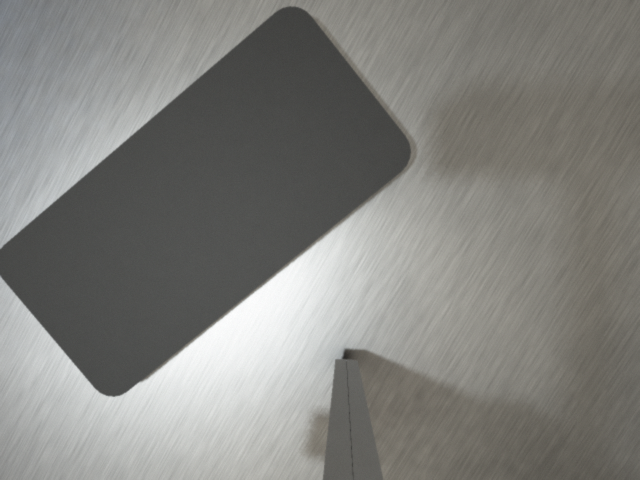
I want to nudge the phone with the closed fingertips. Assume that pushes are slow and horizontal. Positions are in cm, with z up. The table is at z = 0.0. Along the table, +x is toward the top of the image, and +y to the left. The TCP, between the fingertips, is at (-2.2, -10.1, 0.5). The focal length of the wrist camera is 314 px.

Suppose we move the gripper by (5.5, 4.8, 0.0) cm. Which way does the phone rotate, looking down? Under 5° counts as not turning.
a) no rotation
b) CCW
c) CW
a

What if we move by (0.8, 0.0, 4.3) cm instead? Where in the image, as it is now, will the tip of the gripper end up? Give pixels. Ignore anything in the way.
(354, 412)
